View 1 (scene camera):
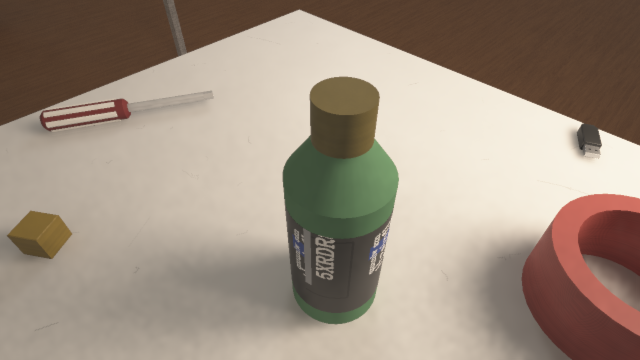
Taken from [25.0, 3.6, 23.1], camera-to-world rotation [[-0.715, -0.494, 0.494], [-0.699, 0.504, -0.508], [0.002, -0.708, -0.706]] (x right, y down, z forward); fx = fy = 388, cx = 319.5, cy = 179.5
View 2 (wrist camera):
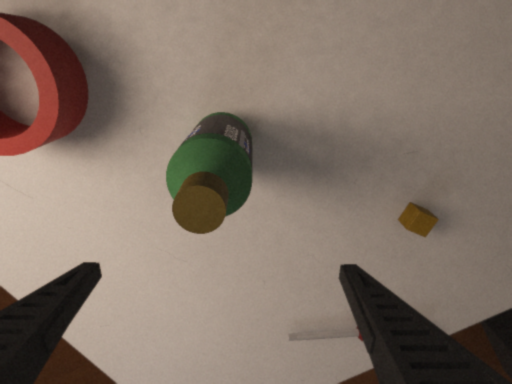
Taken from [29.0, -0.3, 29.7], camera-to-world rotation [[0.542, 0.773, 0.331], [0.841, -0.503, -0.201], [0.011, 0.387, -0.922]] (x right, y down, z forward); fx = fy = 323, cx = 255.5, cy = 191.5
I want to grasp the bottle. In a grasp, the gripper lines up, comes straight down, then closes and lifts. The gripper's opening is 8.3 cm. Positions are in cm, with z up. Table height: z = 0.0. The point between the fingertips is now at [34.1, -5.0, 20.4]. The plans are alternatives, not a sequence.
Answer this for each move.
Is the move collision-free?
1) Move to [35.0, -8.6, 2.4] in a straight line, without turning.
No.
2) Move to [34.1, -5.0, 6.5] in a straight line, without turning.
No.
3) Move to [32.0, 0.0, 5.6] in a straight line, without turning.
Yes.
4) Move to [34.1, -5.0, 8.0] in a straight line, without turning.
No.
